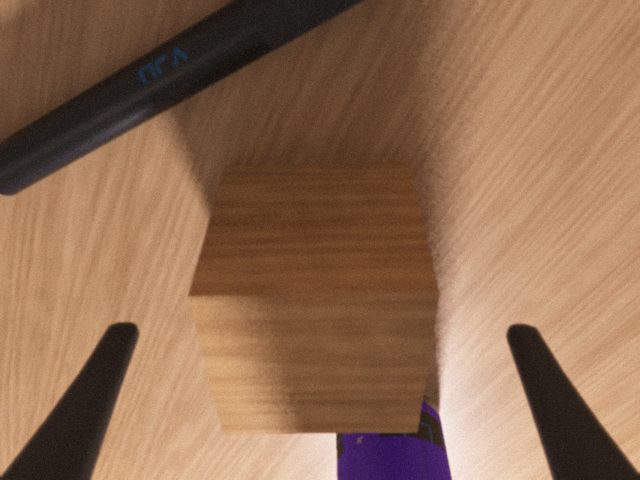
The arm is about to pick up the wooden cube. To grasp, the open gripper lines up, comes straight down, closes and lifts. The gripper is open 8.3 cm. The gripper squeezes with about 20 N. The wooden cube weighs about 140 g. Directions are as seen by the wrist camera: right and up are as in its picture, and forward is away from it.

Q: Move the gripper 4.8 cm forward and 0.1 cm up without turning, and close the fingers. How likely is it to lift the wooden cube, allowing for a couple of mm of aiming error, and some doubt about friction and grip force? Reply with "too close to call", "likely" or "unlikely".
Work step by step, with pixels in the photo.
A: Open fingertips: (189, 301) and (452, 302)
Their height above the table: 3.7 cm
Way in: clear.
The fingers overlap it by 2.5 cm from their tips.
Width at the pads: 6.1 cm
Once gripped, the pads press on it head-on.
Weight: about 140 g
Center of mass: (317, 295), 0.3 cm horizontally from the middle of where it's gripped
The pads can hold that.
Answer: likely
